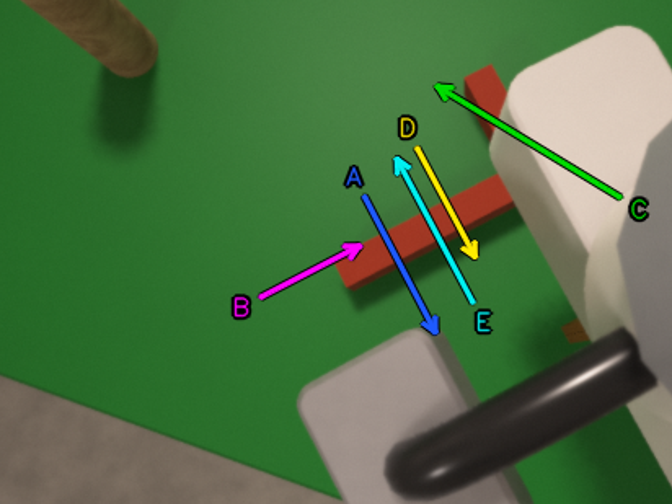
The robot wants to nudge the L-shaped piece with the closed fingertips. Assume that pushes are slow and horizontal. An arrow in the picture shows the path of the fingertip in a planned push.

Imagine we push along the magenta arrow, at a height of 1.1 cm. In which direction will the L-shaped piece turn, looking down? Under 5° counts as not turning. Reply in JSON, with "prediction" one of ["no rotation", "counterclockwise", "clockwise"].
{"prediction": "no rotation"}
